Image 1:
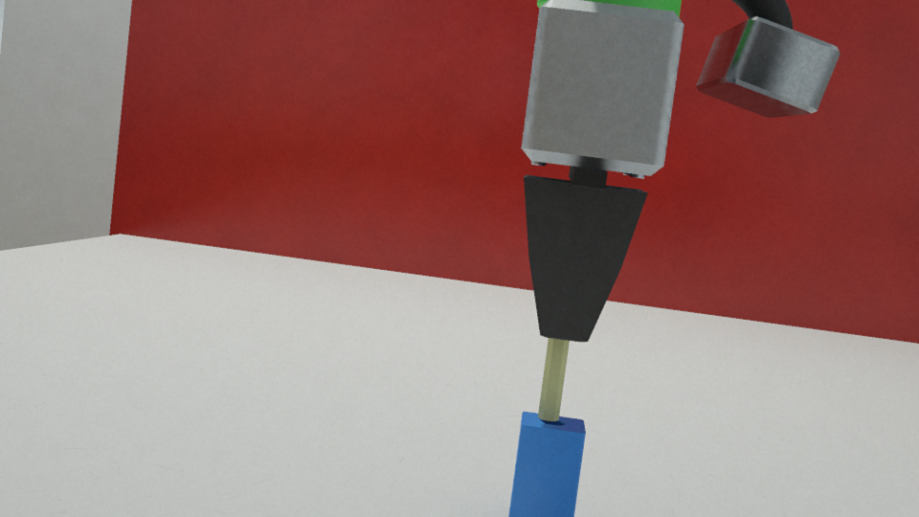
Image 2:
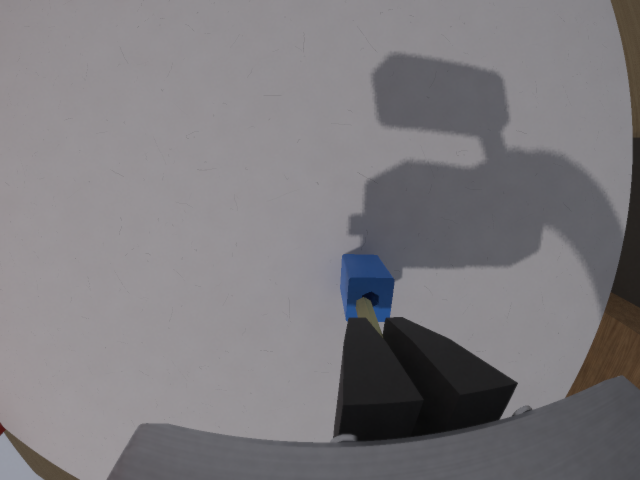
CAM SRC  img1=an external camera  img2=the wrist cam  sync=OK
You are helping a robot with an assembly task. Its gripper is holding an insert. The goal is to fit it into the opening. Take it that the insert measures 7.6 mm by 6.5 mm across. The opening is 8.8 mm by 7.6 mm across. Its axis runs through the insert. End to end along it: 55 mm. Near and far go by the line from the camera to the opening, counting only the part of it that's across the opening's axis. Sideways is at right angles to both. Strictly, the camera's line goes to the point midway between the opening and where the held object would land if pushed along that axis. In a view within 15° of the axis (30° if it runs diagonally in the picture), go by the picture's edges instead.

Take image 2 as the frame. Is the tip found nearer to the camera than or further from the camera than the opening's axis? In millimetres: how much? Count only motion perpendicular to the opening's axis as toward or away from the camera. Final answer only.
Further, 0.4 mm
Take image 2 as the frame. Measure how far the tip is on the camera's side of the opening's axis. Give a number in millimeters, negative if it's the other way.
-0.4
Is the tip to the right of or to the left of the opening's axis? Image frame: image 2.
Left
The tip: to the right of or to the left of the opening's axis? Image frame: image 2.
Left
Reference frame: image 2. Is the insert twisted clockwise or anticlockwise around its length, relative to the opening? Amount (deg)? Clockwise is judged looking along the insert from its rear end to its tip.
0 degrees
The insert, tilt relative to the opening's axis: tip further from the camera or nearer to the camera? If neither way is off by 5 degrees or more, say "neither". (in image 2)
neither
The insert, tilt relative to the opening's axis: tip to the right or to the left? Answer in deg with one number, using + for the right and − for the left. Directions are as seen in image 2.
+1
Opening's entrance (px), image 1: (553, 422)
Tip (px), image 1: (548, 418)
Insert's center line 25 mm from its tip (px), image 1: (557, 349)
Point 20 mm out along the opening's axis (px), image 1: (560, 366)
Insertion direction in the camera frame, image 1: [-0.13, 0.99, 0.09]
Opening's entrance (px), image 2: (370, 300)
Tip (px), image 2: (363, 304)
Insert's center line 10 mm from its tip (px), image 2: (366, 314)
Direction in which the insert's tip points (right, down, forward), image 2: [0.03, -0.23, 0.97]
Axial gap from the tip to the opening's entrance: 0.2 mm
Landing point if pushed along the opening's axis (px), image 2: (363, 304)
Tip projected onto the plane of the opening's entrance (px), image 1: (548, 419)
